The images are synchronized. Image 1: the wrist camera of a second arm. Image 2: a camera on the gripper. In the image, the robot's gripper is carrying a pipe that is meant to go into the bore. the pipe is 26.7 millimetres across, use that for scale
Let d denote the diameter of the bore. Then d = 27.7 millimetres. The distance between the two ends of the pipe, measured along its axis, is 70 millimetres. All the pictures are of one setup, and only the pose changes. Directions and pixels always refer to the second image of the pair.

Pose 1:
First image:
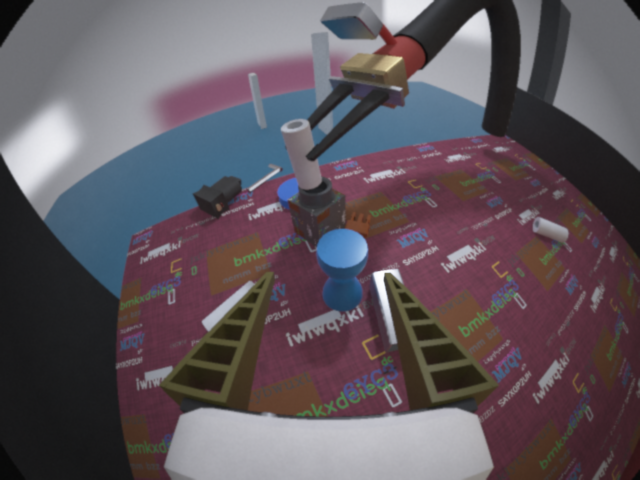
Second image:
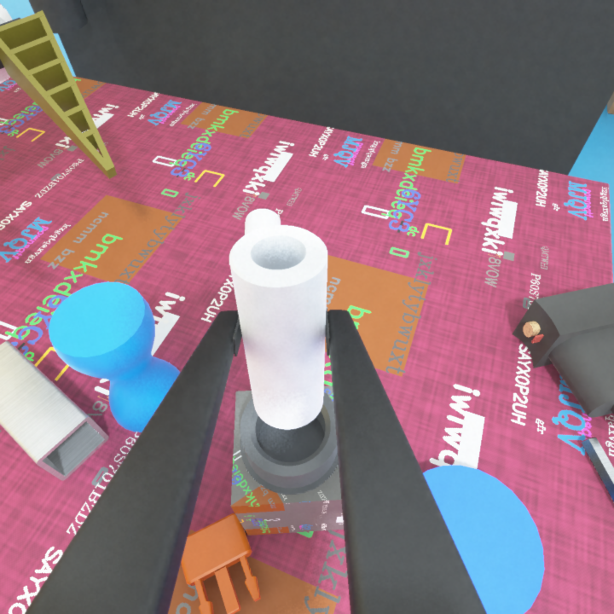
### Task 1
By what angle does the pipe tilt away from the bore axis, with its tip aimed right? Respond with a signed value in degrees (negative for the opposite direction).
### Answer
-1
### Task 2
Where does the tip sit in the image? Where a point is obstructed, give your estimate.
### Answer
(288, 397)
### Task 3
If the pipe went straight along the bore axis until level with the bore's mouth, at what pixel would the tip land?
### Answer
(289, 408)

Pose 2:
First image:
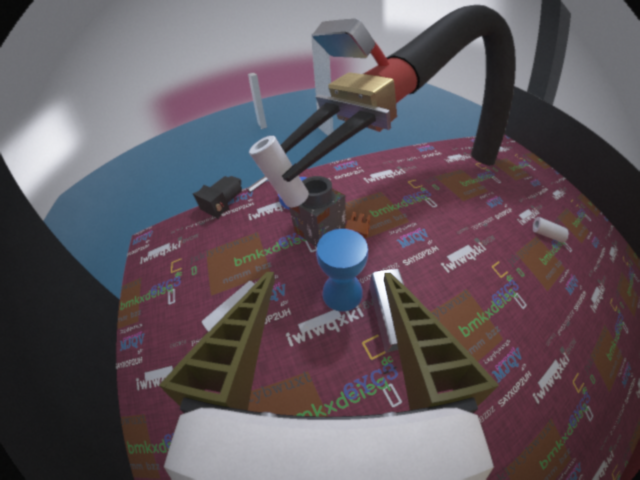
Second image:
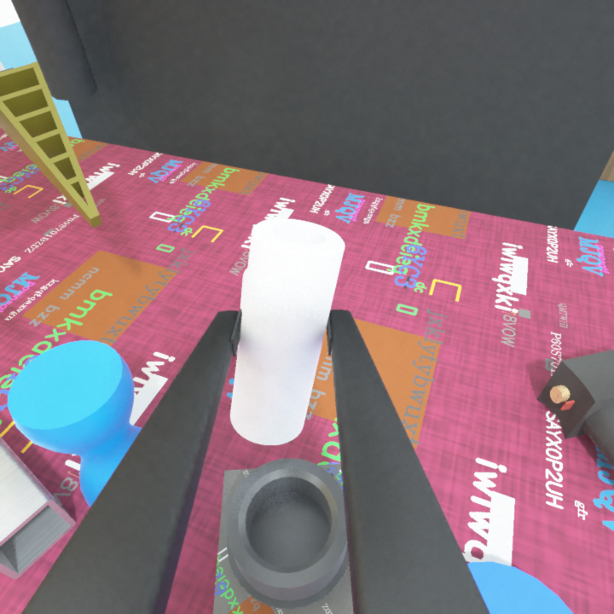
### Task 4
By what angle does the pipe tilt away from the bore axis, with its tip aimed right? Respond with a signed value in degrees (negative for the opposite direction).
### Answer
-13
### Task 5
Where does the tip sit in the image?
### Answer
(267, 416)
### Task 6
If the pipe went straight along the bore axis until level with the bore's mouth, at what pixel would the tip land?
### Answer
(268, 425)

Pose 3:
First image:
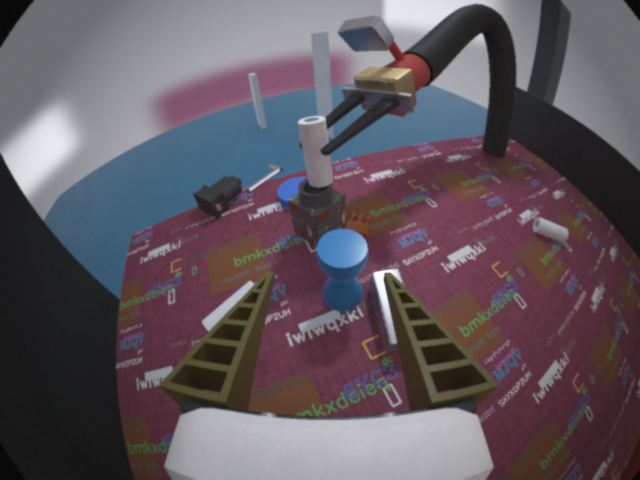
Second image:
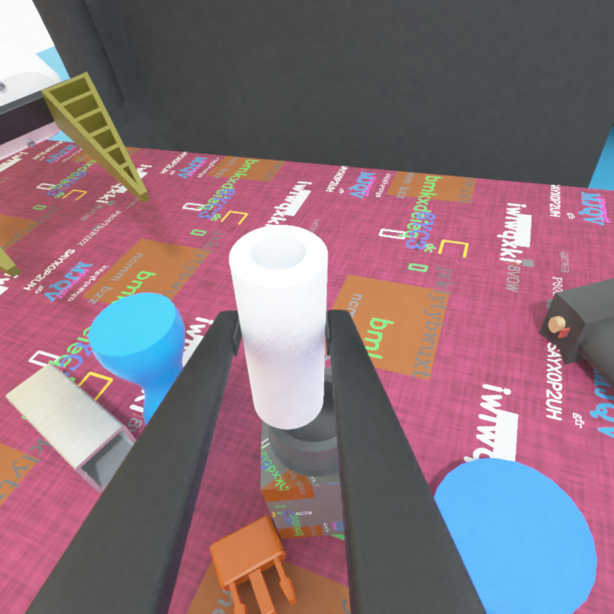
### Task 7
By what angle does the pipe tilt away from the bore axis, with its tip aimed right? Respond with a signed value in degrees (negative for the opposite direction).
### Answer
-5
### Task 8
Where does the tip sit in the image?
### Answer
(288, 397)
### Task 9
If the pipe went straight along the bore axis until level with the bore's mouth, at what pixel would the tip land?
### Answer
(291, 411)
